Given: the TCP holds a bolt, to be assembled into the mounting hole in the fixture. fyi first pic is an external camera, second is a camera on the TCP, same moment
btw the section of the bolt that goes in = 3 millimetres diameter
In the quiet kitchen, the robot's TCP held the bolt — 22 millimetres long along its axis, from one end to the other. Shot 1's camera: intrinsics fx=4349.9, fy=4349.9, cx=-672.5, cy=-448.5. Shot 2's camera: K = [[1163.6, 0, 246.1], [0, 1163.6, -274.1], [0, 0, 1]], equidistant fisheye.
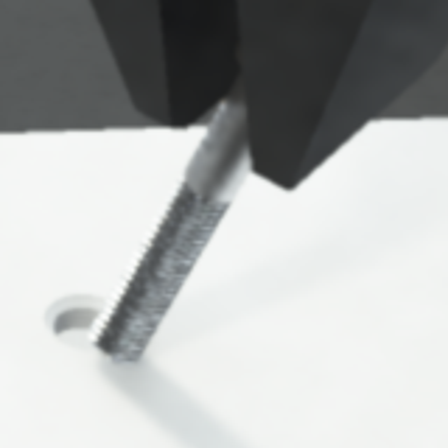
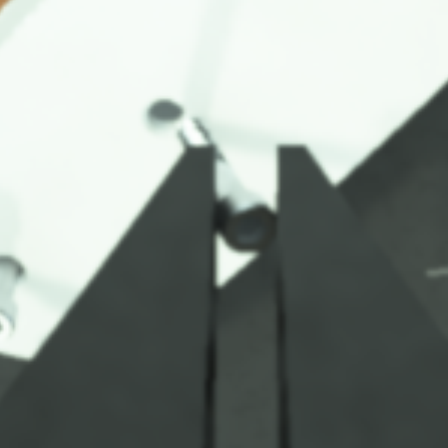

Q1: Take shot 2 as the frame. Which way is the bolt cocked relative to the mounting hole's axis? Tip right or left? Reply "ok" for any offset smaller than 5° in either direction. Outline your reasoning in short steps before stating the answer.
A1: Tip at [190, 130]
20 mm back along its center line: [242, 217]
If it were straight, that would be at [180, 263]
The difference has a component of 56.9 px right
At about 12.52 px/mm, that's 56.9 / 12.52 = 4.5 mm
Its rear end leans asin(4.5 / 20) = 13° that way, so its tip points left
Final answer: left

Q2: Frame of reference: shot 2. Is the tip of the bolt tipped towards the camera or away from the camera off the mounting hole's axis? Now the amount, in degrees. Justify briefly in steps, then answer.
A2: Tip at [190, 130]
20 mm back along its center line: [242, 217]
If it were straight, that would be at [180, 263]
The difference has a component of 43.1 px towards the camera
At about 9.43 px/mm, that's 43.1 / 9.43 = 4.6 mm
Its rear end leans asin(4.6 / 20) = 13° that way, so its tip points away from the camera
Final answer: 13° away

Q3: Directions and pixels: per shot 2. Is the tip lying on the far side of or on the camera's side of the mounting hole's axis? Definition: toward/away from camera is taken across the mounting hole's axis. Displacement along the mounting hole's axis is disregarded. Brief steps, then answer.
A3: Shot 2: tip at [190, 130], mounting hole at [165, 117]
Shot 1: tip at [113, 345], mounting hole at [88, 322]
Let g be the gap along the axis, d the offset away from shot 2's camera, and s the offset to the right in shot 2
s ≈ 2.5 mm
In shot 2 it looks 1.0 mm out along the axis: 0.55 g + 0.84 d - 0.02 s = 1.0
In shot 1 it looks -1.0 mm out along the axis: 0.78 g - 0.49 d - 0.39 s = -1.0
Solving: g = 0.5 mm, d = 0.9 mm
Final answer: far side
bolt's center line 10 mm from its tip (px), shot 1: [196, 205]
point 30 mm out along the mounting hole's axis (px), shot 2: [141, 330]
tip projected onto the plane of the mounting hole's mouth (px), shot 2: [191, 127]
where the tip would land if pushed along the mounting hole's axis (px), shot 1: [112, 354]
